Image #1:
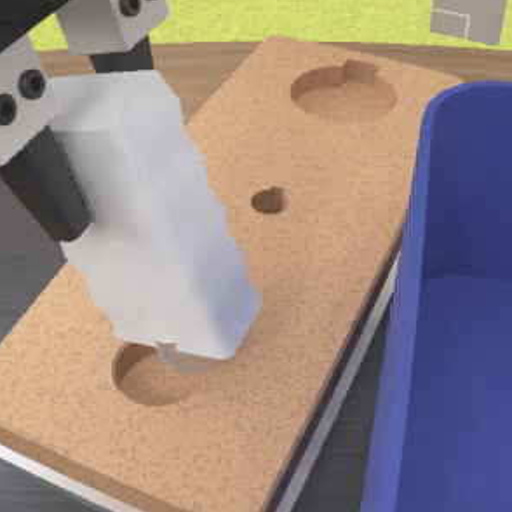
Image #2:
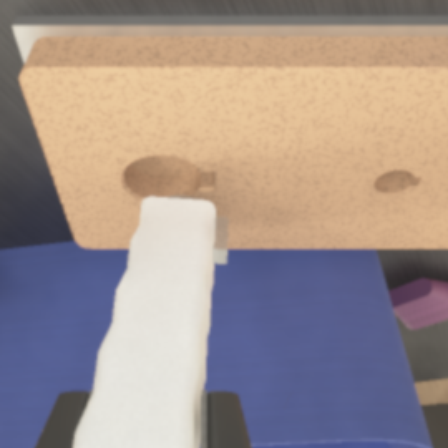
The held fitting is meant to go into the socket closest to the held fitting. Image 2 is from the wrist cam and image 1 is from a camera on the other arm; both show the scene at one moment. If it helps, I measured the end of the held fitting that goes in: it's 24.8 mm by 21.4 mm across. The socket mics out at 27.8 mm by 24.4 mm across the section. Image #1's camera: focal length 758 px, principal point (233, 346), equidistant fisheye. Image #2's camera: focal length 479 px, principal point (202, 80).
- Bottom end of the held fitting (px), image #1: (200, 342)
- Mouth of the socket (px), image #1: (160, 365)
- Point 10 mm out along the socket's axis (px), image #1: (155, 341)
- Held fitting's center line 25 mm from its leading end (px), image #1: (165, 275)
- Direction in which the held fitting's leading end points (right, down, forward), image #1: [0.30, 0.62, 0.73]
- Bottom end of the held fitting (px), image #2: (183, 220)
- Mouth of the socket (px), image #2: (163, 181)
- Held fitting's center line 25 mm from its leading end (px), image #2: (171, 288)
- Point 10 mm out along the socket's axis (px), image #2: (161, 210)
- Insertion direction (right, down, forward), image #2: [0.00, -0.68, 0.74]
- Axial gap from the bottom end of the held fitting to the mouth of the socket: 8 mm
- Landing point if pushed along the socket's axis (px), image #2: (183, 199)
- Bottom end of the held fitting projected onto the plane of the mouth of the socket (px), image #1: (202, 360)
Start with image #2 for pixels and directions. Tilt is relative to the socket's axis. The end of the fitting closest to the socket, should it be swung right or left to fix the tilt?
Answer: It should be swung left.
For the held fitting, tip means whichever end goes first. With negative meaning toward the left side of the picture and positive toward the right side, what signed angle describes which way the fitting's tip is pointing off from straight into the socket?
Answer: +6.0°
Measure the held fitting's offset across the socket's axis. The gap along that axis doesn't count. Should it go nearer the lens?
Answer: Yes
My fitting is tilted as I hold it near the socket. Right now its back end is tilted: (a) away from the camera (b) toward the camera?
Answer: b
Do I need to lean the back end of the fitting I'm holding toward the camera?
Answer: No.
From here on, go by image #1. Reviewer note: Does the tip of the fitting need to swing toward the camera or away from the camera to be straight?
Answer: The tip needs to swing 4.4° away from the camera.
